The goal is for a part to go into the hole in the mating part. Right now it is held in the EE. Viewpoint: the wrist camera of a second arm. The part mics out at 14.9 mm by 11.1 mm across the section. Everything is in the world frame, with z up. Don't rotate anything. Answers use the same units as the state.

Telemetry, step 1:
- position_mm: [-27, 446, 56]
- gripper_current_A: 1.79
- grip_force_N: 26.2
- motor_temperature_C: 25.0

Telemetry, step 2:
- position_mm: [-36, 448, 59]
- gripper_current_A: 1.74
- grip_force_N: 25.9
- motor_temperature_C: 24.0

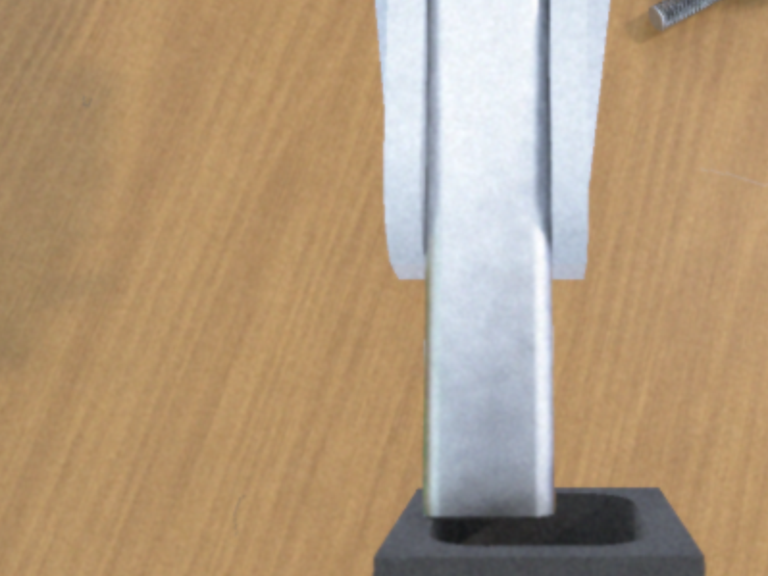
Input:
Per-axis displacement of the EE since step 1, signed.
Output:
[-9, 2, 3]
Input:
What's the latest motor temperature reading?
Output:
24.0 C
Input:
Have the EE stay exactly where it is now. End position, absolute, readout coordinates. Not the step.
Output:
[-36, 448, 59]
